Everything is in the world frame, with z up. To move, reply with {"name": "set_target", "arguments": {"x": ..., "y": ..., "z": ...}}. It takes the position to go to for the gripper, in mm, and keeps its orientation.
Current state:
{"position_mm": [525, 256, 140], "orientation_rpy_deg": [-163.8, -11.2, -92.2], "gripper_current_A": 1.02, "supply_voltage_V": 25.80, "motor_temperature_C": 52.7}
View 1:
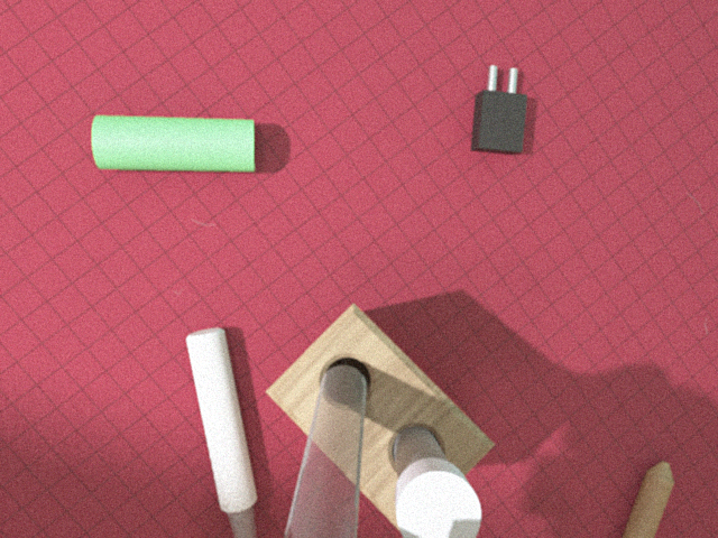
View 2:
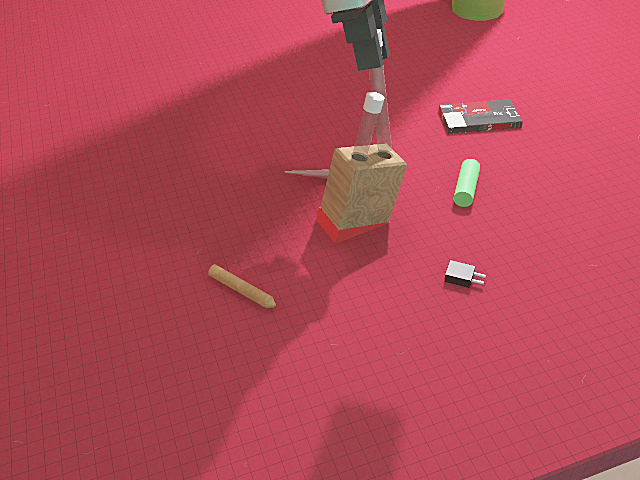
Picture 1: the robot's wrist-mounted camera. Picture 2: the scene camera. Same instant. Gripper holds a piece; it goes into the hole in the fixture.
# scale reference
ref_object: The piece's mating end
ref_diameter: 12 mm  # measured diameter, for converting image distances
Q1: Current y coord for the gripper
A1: 256 mm
